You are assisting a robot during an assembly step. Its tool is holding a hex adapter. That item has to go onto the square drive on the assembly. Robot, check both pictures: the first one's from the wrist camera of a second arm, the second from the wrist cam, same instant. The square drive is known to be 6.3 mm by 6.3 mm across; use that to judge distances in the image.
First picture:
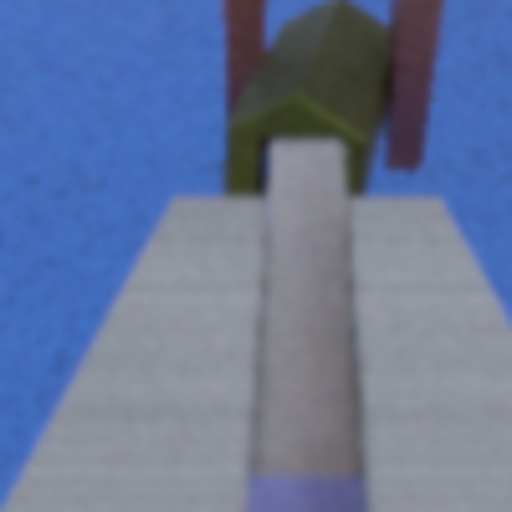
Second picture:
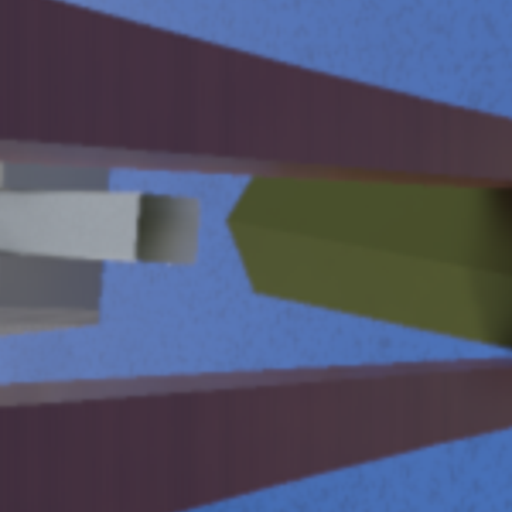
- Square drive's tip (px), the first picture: [307, 176]
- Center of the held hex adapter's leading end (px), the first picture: [293, 173]
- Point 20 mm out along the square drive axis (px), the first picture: [307, 106]
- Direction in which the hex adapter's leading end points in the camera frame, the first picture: [-0.11, 0.34, -0.93]
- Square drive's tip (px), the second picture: [168, 229]
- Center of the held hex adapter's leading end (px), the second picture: [293, 221]
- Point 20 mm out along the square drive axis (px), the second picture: [315, 235]
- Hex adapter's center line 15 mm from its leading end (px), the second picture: [413, 244]
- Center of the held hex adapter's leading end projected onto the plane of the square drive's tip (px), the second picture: [207, 218]
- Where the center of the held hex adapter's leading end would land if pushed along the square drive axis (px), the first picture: [292, 220]
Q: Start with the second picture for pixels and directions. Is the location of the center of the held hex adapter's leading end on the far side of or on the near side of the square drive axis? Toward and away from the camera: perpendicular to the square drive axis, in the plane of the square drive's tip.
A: Far side
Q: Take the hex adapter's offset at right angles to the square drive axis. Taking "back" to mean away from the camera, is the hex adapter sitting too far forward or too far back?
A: too far back
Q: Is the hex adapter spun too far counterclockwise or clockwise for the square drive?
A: Counterclockwise
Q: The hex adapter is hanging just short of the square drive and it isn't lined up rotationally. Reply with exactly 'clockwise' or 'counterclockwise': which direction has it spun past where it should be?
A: counterclockwise
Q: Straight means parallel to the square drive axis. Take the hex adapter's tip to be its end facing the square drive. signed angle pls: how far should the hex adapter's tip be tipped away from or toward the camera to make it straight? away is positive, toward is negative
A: +2°
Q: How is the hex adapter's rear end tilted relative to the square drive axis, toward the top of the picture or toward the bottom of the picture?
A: Down
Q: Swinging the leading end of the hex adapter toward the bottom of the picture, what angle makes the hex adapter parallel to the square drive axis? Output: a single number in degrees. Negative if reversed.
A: 6
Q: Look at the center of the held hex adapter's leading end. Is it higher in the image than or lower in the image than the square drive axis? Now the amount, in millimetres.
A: 1.2 mm higher
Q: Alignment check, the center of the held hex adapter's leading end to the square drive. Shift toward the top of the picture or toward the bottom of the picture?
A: Down
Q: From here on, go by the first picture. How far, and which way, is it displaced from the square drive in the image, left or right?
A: 1.3 mm left
